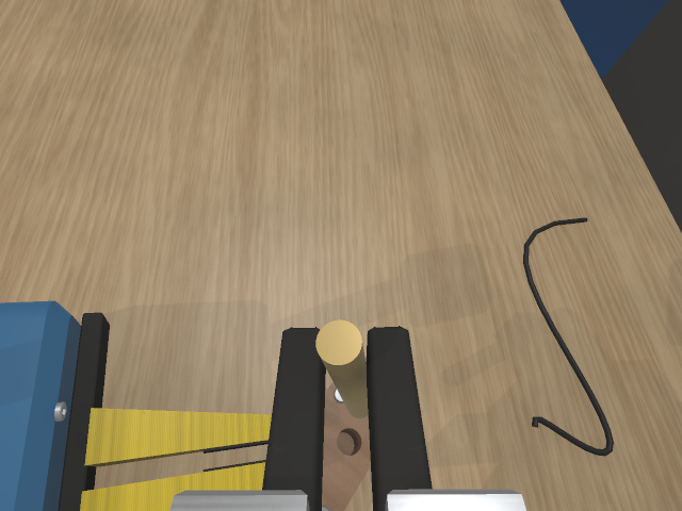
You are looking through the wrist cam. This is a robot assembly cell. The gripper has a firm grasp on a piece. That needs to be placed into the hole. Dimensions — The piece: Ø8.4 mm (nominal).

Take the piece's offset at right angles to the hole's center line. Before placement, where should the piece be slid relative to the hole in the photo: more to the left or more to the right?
It should be slid more to the right.

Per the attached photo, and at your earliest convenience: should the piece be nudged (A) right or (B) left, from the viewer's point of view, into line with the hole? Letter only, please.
A

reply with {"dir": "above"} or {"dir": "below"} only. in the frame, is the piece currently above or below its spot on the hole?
{"dir": "above"}

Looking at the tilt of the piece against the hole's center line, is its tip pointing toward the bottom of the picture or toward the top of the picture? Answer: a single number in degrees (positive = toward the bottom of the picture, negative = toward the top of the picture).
-1
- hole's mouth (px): [349, 441]
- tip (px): [359, 404]
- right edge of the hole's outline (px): [361, 441]
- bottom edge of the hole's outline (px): [349, 455]
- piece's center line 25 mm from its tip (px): [354, 388]
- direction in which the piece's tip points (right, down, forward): [0.10, 0.48, 0.87]

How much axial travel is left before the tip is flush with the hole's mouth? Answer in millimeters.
Hard to tell when looking along the axis: about 27 to 45 mm. A side view would settle it.
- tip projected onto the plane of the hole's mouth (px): [342, 418]
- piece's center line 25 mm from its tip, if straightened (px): [380, 387]
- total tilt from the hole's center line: 16 degrees
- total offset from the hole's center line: 8.5 mm
